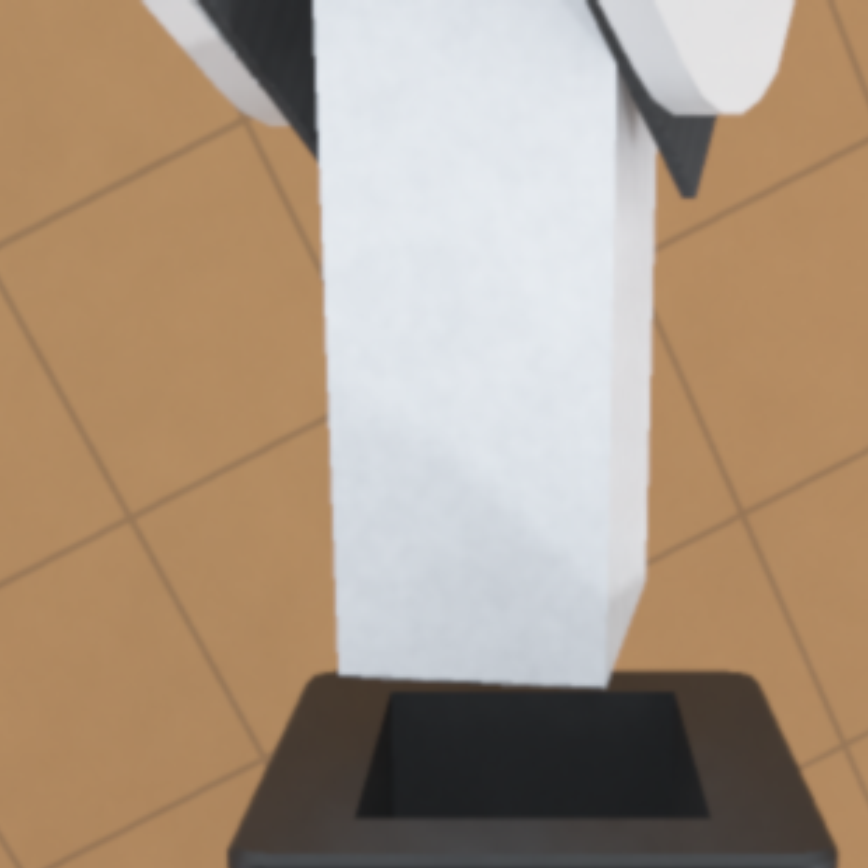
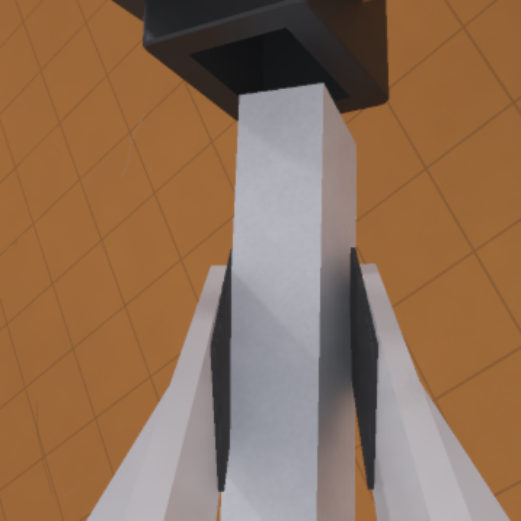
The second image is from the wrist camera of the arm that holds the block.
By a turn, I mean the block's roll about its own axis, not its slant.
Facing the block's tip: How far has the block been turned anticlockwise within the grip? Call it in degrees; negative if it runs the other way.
-17
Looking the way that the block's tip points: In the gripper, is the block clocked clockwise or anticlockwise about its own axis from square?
Anticlockwise
